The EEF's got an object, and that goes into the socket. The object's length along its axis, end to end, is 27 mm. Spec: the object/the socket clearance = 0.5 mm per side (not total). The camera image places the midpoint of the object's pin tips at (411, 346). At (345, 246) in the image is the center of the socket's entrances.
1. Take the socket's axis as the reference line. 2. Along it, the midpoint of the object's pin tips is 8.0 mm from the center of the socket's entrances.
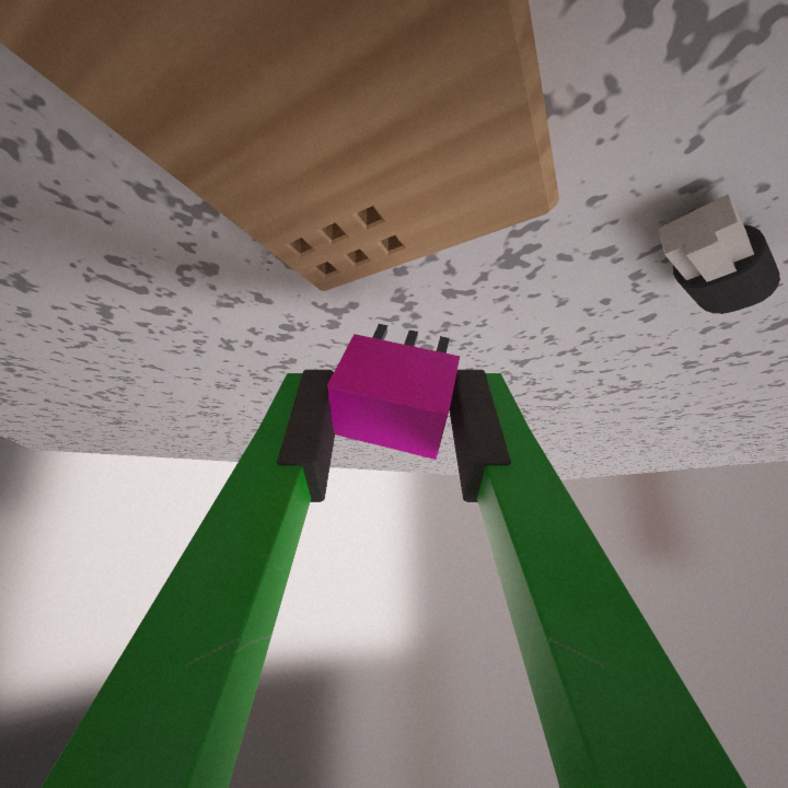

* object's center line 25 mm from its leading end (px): (387, 418)
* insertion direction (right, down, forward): [0.00, -0.95, 0.31]
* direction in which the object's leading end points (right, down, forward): [0.25, -0.72, 0.65]
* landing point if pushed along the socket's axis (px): (411, 319)
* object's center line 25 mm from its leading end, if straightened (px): (413, 440)
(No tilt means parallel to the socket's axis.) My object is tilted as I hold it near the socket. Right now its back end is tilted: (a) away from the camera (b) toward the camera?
b
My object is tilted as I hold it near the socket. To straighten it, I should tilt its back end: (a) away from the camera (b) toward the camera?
a
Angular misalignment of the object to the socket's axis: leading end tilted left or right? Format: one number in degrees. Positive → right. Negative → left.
+15
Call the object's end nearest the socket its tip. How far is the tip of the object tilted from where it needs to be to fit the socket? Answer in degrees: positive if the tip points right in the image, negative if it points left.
+15°
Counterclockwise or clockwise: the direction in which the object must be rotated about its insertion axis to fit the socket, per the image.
counterclockwise
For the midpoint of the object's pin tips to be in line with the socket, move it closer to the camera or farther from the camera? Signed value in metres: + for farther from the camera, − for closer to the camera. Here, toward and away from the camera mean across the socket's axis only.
-0.0281
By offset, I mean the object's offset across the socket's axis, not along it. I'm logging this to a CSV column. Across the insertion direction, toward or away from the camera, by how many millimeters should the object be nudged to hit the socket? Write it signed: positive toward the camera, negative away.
28.1
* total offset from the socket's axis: 0.0319 m
